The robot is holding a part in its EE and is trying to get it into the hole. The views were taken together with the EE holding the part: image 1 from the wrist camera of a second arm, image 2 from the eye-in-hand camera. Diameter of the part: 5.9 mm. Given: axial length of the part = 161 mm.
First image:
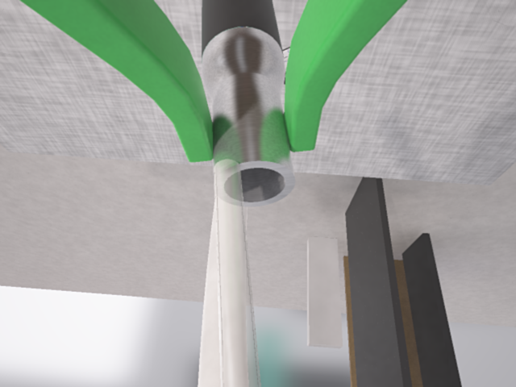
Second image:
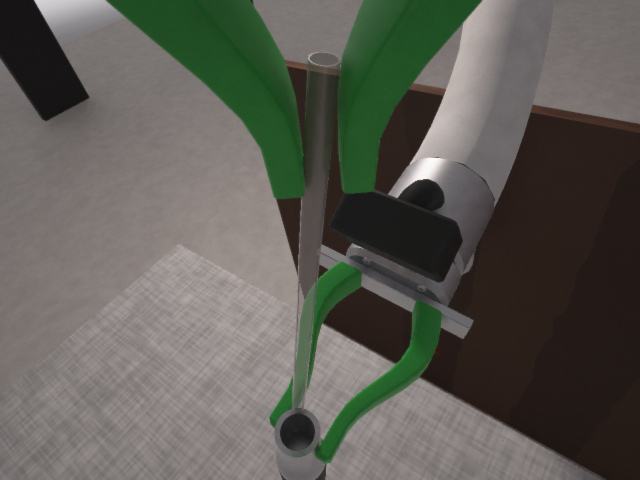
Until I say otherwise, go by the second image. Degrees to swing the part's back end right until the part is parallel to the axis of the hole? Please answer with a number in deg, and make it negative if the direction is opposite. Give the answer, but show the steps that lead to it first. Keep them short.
Leading end at (298, 406)
50 mm back along its center line: (302, 354)
If it were straight, that would be at (292, 363)
The difference has a component of 10.9 px right
At about 2.7 px/mm, that's 10.9 / 2.7 = 4.0 mm
Its back end leans asin(4.0 / 50) = 5° that way, so its leading end points left
=> -5

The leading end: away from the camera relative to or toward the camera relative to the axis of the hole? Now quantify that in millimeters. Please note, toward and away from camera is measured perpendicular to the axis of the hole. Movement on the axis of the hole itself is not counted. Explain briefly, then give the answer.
The second image: leading end at (298, 406), hole at (297, 431)
The first image: leading end at (227, 168), hole at (254, 186)
Let g be the gap along the axis, d the offset away from the second image's camera, and s the offset to the right in the second image
s ≈ 2.0 mm
In the second image it looks 10.5 mm out along the axis: 0.25 g + 0.97 d - 0.02 s = 10.5
In the first image it looks -4.7 mm out along the axis: 0.83 g - 0.4 d - 0.38 s = -4.7
Solving: g = 0.4 mm, d = 10.8 mm
=> away, 10.8 mm

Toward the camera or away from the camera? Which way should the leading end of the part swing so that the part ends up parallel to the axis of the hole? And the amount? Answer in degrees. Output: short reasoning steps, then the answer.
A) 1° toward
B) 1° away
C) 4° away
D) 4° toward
If it were straight, the part would be seen about 17° from end-on
It's seen about 21° from end-on
Its back end leans 21 - 17 = 4° away from the camera, so its leading end points toward the camera
=> C

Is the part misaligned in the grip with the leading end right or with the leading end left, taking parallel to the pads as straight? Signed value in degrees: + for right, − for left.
-8
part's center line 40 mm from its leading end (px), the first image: (239, 357)
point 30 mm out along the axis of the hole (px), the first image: (266, 307)
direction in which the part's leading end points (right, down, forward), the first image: [-0.11, -0.79, 0.61]
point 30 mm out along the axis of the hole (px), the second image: (294, 411)
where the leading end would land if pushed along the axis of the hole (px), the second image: (298, 406)
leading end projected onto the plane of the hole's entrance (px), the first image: (227, 166)

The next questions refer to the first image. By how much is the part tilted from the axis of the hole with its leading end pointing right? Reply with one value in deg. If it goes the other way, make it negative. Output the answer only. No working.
-1

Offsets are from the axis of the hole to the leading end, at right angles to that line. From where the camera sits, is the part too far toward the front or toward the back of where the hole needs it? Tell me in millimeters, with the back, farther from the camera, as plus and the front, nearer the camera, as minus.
-8.9 mm
